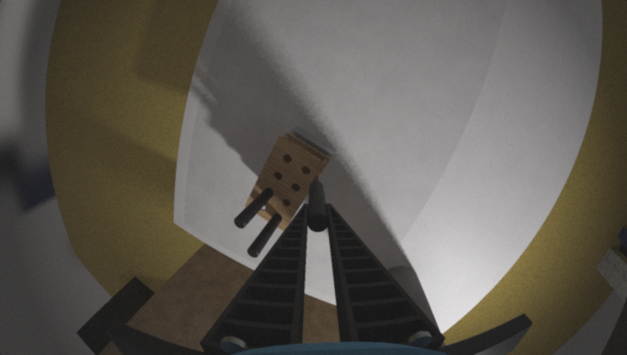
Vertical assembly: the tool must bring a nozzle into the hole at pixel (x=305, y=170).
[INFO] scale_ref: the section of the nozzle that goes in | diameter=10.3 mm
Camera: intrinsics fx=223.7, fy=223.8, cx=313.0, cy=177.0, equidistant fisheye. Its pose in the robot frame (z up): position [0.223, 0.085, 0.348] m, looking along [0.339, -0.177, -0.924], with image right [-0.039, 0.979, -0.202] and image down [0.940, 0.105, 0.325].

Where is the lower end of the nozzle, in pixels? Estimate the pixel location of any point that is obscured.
[315, 176]

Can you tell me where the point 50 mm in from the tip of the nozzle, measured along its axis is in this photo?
[316, 188]

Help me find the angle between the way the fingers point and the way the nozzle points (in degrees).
0°

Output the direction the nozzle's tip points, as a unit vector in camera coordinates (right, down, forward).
[0.00, -0.23, 0.97]

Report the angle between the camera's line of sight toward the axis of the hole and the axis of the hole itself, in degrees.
22°

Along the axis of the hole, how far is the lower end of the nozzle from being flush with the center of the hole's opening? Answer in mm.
Hard to tell from this far: probably 0 to 26 mm. A closer look would settle it.

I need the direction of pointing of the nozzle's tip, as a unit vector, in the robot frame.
[0.11, -0.20, -0.97]

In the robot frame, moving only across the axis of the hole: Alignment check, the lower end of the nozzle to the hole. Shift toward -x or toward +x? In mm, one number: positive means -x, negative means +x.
+3.9

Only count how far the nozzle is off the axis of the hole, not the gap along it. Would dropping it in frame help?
No

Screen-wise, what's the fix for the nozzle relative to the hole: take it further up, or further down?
Take it further up on the screen.

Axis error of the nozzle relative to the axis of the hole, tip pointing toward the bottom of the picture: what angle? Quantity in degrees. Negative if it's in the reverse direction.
+6

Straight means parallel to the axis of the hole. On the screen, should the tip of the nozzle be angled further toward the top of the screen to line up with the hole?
Yes

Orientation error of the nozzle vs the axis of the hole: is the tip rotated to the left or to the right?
left

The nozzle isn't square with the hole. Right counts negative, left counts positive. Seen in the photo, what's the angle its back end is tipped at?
-12°

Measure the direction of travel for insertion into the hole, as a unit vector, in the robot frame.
[0.00, 0.00, -1.00]
